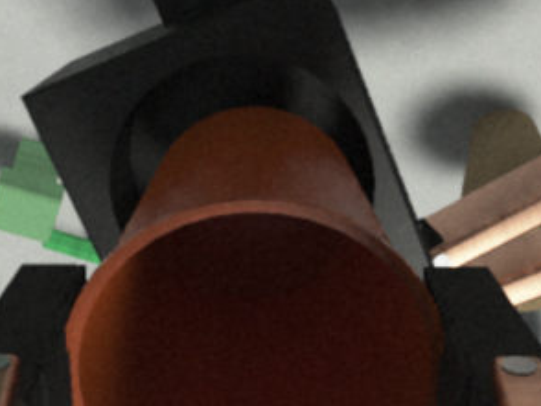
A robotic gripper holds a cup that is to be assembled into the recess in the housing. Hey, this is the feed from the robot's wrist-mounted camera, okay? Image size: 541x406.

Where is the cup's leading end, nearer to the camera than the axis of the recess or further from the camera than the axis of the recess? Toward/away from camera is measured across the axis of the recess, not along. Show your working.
Tip at (254, 206), recess at (241, 187)
Gap along the axis ≈ 2.0 mm
Pushed straight in, it lands at (254, 204)
Its miss has a component of 14.1 px further from the camera
Scale that way ≈ 4.35 px/mm
Offset = 14.1 / 4.35 = 3.2 mm
So: further
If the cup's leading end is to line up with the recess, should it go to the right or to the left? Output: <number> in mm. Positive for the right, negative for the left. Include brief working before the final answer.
Tip at (254, 206), recess at (241, 187)
Gap along the axis ≈ 2.0 mm
Pushed straight in, it lands at (254, 204)
Its miss has a component of 15.6 px to the right
Scale that way ≈ 4.53 px/mm
Offset = 15.6 / 4.53 = 3.4 mm
So: -3.4
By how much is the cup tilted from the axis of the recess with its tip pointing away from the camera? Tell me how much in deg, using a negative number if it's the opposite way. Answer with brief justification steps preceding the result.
Tip at (254, 206)
50 mm back along its center line: (254, 305)
If it were straight, that would be at (242, 286)
The difference has a component of 16.9 px further from the camera
At about 5.33 px/mm, that's 16.9 / 5.33 = 3.2 mm
Its rear end leans asin(3.2 / 50) = 4° that way, so its tip points nearer to the camera
So: -4
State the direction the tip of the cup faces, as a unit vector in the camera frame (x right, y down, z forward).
[0.00, -0.38, 0.92]
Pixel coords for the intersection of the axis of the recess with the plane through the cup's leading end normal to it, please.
(241, 190)
